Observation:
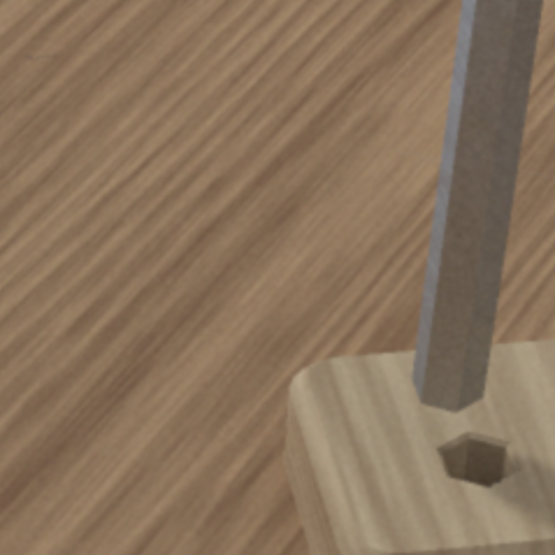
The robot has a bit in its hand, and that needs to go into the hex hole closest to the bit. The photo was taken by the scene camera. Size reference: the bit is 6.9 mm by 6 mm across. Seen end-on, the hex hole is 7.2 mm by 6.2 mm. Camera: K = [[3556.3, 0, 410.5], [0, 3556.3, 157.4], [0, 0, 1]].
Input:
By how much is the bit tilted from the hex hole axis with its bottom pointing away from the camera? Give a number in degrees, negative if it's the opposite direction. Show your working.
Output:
Bottom at (447, 391)
30 mm back along its center line: (484, 129)
If it were straight, that would be at (475, 122)
The difference has a component of 5.7 px towards the camera
At about 6.47 px/mm, that's 5.7 / 6.47 = 0.9 mm
Its back end leans asin(0.9 / 30) = 2° that way, so its bottom points away from the camera
So: 2
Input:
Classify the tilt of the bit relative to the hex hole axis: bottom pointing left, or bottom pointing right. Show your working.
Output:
Bottom at (447, 391)
30 mm back along its center line: (484, 129)
If it were straight, that would be at (475, 122)
The difference has a component of 9.6 px right
At about 11.51 px/mm, that's 9.6 / 11.51 = 0.8 mm
Its back end leans asin(0.8 / 30) = 2° that way, so its bottom points left
So: Left
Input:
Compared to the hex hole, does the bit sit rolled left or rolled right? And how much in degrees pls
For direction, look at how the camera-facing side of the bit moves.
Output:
Right, 1°
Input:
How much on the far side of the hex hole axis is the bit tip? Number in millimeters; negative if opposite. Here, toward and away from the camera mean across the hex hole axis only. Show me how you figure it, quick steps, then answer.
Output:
Bottom at (447, 391), hex hole at (478, 459)
Gap along the axis ≈ 5.5 mm
Pushed straight in, it lands at (442, 437)
Its miss has a component of 17.3 px away from the camera
Scale that way ≈ 6.89 px/mm
Offset = 17.3 / 6.89 = 2.5 mm
So: 2.5
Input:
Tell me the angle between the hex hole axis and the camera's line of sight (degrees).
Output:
50°
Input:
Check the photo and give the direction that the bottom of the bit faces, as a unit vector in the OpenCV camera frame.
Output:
[-0.10, 0.80, 0.60]
